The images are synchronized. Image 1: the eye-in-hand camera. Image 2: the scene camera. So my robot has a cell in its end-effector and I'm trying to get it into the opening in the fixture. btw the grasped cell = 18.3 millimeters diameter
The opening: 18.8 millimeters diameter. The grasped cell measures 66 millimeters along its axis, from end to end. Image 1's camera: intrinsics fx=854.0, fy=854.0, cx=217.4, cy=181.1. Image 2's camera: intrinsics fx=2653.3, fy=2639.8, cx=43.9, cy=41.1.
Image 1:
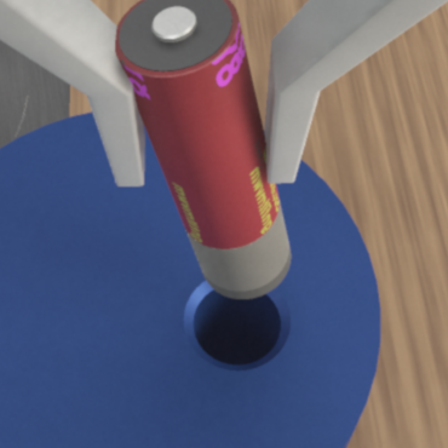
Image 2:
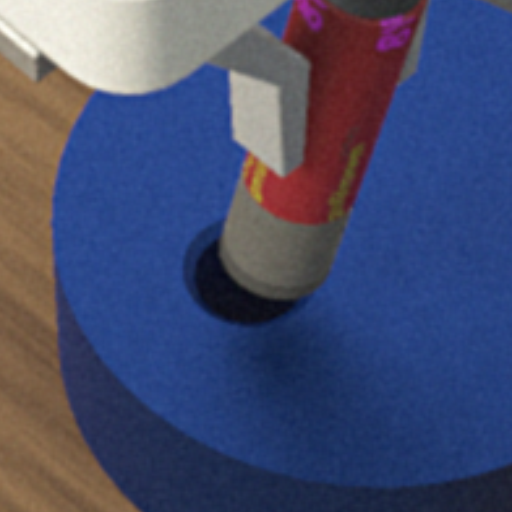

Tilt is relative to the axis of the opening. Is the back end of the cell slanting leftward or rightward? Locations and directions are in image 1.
It slants leftward.
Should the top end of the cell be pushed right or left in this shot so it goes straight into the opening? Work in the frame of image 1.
Right.
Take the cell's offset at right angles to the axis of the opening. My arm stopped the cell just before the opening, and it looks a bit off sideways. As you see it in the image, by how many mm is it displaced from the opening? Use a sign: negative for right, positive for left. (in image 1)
-1.2 mm
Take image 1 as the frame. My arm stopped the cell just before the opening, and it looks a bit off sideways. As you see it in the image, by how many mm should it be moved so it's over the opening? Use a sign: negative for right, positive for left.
+1.2 mm
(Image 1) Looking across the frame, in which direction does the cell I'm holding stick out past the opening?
To the right.
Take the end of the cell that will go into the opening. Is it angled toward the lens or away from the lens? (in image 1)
Toward the lens
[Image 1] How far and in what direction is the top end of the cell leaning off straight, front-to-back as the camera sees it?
3° away from the camera
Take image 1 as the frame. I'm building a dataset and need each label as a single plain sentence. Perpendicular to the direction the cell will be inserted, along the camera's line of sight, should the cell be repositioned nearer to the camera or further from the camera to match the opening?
It should be repositioned nearer to the camera.
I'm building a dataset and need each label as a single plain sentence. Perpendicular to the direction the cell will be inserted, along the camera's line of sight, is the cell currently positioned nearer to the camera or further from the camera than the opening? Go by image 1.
It is positioned further from the camera.
